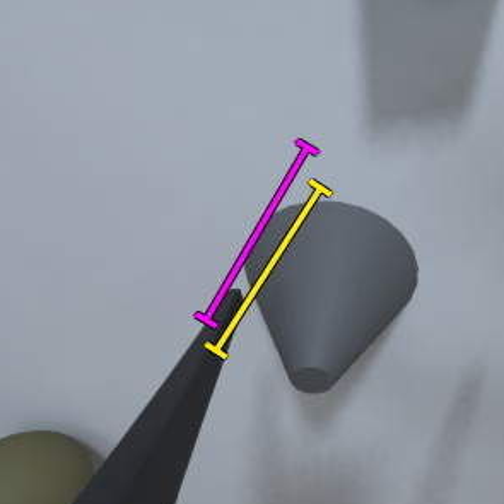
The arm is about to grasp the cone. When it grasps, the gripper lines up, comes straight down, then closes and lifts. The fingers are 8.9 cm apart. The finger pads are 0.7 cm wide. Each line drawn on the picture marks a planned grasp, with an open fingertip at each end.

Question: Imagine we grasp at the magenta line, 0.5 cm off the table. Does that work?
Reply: No.
